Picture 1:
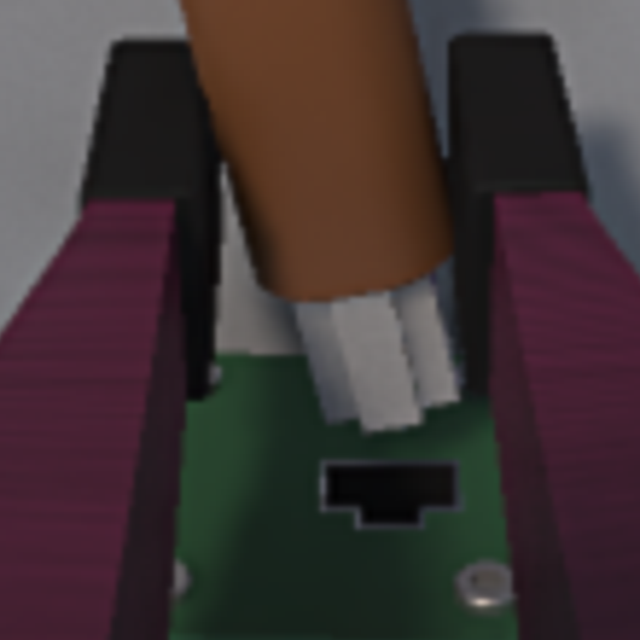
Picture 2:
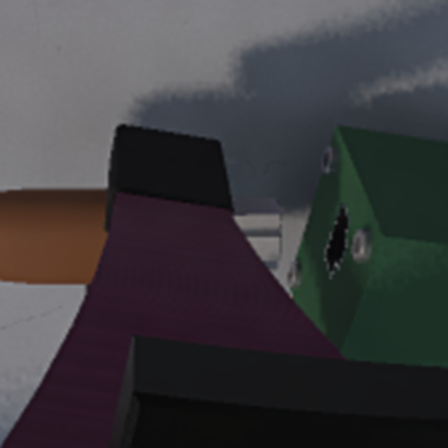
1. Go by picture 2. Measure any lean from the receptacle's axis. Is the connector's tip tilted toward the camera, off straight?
Yes.

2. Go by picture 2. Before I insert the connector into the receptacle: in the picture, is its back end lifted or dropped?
Dropped

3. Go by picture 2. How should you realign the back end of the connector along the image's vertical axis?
Tilt it up

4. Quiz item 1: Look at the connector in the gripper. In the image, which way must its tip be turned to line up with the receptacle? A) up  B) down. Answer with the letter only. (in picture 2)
B
